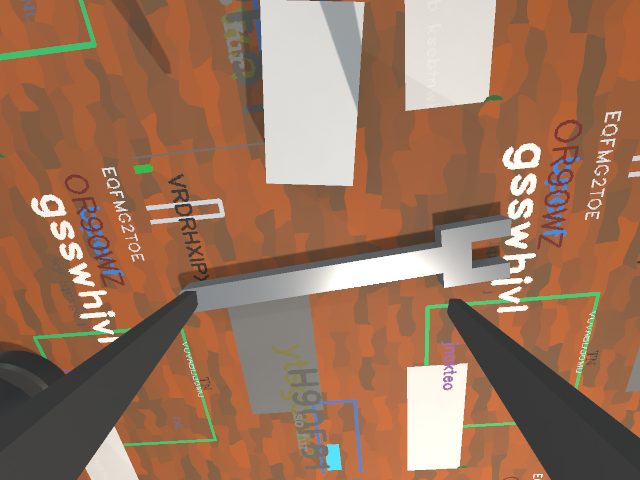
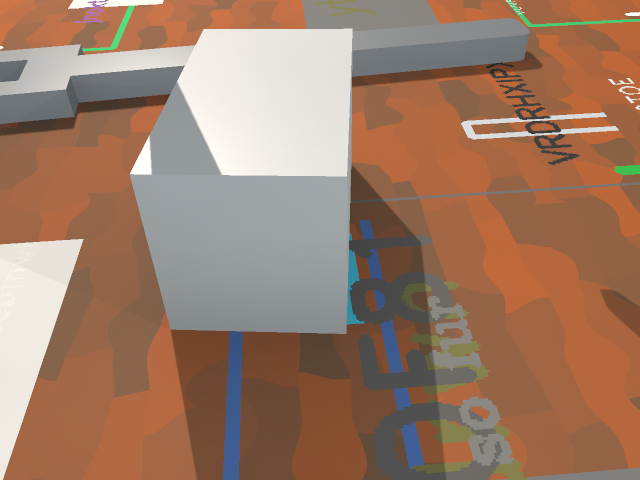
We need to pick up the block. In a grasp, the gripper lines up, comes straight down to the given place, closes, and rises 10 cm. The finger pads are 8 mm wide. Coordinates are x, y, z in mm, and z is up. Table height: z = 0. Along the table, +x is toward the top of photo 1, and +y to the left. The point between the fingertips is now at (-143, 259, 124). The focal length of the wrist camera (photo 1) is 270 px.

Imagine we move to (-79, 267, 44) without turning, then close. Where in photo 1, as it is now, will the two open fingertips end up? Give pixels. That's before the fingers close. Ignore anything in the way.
(228, 141) and (393, 144)

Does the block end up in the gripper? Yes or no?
Yes

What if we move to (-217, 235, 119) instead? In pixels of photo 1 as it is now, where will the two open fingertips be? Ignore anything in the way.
(267, 422) and (468, 429)

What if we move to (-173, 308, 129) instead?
(89, 364) and (325, 372)
